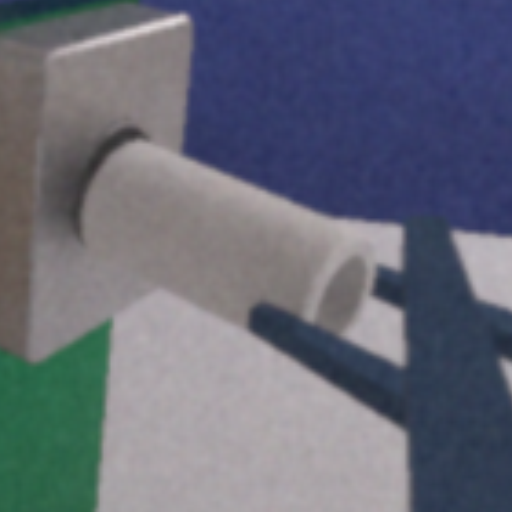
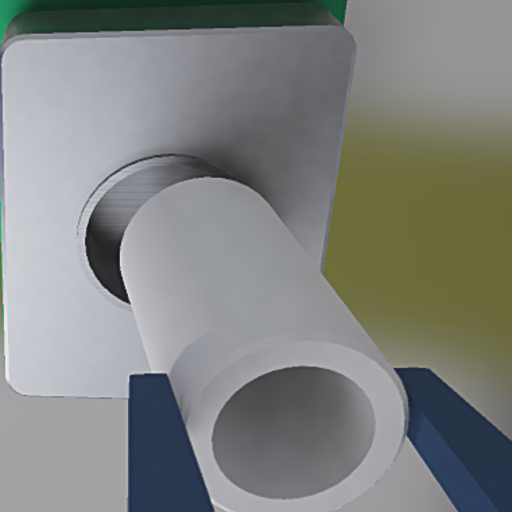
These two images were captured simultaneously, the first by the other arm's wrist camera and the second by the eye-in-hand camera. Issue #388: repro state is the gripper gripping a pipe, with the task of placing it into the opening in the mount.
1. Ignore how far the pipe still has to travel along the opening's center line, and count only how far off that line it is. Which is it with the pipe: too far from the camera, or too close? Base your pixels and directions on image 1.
Too close to the camera, 6 mm.

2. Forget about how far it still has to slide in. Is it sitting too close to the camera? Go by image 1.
Yes

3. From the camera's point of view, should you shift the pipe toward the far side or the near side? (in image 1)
The far side

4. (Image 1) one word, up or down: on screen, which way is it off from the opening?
down

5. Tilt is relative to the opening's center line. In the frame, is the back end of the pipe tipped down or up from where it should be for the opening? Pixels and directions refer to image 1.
down

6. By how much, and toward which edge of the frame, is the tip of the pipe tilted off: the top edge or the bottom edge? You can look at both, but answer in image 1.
4.9° toward the top edge

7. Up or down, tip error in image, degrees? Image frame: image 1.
Up 4.9°

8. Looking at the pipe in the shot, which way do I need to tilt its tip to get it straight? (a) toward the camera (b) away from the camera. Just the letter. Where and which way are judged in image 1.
a

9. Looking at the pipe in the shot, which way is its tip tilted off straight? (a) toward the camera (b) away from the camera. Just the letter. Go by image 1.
b
